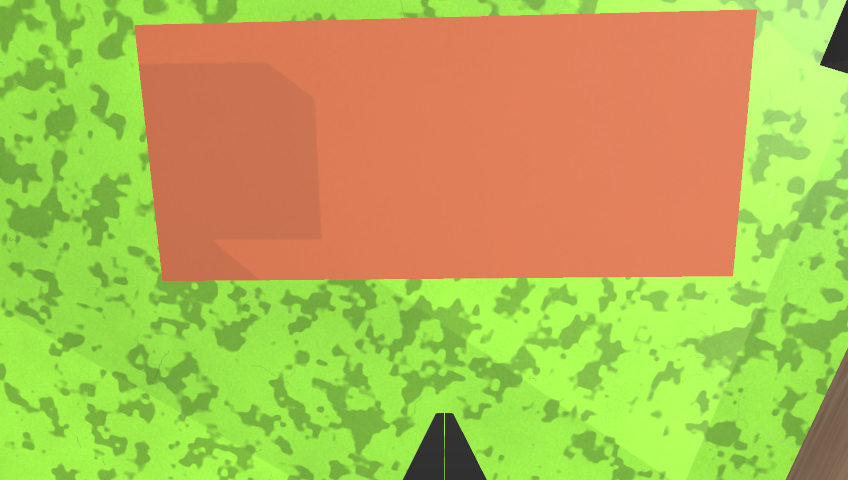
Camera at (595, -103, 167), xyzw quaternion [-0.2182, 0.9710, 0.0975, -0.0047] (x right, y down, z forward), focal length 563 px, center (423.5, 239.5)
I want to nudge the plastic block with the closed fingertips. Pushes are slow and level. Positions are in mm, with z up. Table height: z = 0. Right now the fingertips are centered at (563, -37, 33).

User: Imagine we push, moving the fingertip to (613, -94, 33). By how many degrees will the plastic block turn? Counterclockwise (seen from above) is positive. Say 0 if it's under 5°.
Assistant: -30
